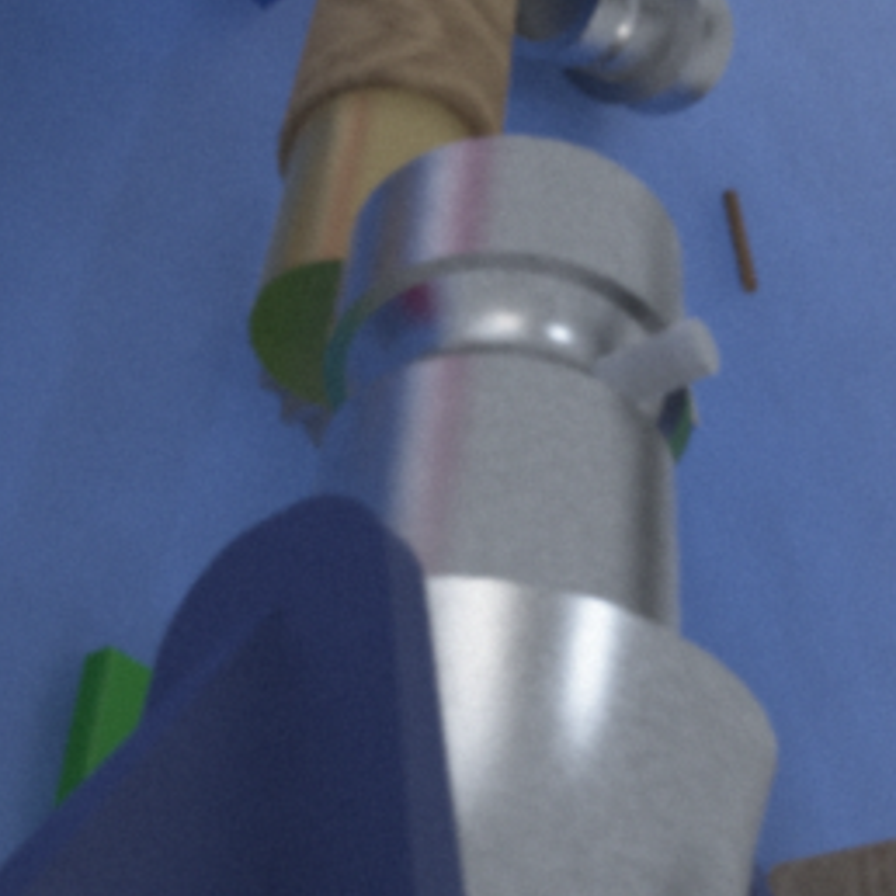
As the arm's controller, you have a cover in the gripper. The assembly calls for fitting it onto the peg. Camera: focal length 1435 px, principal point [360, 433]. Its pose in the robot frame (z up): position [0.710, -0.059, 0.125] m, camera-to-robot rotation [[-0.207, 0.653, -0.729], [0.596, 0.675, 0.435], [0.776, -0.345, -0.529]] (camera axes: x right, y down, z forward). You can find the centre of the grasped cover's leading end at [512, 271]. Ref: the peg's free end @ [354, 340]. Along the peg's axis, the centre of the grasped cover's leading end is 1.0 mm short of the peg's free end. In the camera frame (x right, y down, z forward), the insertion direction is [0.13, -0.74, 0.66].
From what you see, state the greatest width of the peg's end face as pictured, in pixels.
215 px

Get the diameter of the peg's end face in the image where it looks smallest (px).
153 px

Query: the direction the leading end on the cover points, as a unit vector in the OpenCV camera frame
[0.13, -0.74, 0.66]

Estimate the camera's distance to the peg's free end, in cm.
13.9 cm

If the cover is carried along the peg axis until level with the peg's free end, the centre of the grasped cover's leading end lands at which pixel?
[512, 264]

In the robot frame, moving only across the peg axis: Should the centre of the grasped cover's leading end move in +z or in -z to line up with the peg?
-z

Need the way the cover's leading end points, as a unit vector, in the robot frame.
[-0.99, -0.13, 0.00]

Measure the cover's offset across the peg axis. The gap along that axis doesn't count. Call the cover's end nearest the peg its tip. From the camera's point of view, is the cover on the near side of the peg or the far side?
The near side.

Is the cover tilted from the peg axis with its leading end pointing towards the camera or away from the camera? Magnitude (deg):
0.0°

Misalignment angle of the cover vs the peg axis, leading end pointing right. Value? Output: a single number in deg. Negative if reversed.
0.0

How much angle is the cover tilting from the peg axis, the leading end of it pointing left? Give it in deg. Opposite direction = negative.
0.0

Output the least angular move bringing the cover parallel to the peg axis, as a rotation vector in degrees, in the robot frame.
[0, 0, 0]

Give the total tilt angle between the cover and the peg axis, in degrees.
0.0°
